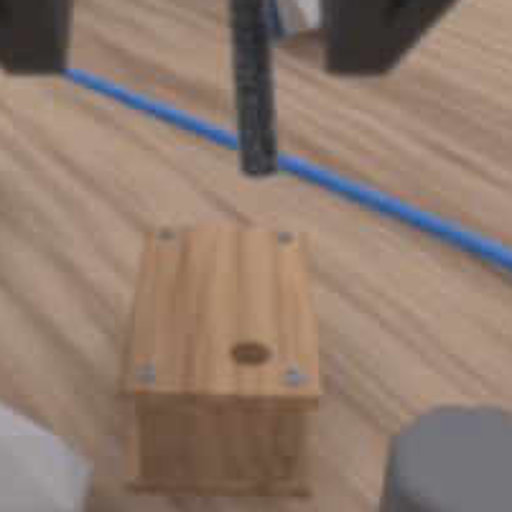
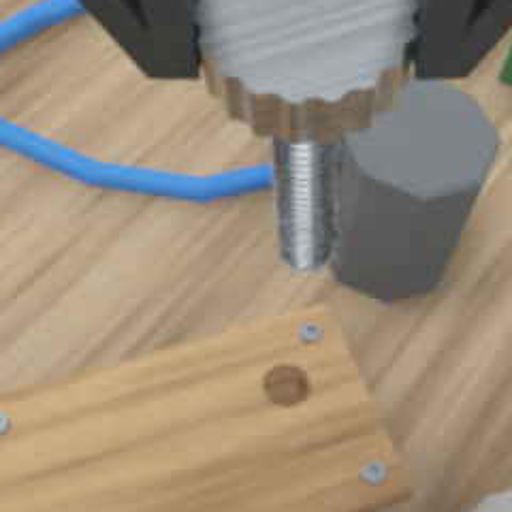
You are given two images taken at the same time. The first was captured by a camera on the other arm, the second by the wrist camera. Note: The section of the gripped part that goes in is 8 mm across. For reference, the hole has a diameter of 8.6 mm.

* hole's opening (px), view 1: (250, 353)
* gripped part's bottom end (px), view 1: (259, 173)
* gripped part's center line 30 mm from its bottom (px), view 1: (248, 12)
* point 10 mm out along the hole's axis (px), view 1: (251, 313)
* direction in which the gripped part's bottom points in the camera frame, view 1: [0.08, 0.85, 0.53]
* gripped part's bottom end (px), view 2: (306, 248)
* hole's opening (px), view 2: (286, 385)
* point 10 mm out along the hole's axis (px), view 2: (291, 358)
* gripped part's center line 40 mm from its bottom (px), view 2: (305, 23)
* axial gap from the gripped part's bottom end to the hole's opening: 40.8 mm
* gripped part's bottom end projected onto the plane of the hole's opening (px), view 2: (281, 384)
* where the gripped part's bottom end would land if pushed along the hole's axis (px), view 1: (252, 351)

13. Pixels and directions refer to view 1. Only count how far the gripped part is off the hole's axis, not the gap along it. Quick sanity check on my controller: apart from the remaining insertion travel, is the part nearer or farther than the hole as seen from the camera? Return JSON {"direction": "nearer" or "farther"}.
{"direction": "farther"}

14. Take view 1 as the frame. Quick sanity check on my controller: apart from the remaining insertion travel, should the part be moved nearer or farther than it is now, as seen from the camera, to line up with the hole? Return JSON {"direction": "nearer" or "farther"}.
{"direction": "nearer"}

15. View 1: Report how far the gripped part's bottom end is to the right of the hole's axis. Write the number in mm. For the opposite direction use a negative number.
0.4

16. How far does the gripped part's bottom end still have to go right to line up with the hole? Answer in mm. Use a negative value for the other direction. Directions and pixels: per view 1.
-0.4

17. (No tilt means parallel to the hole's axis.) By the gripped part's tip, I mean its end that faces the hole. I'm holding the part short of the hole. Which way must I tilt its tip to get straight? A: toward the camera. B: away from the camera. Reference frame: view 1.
B

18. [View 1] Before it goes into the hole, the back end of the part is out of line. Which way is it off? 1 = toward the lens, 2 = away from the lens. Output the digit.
2

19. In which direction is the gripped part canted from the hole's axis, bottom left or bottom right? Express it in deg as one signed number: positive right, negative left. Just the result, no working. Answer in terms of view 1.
5

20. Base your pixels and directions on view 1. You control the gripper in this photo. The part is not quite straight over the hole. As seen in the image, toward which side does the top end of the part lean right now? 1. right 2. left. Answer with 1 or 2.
2
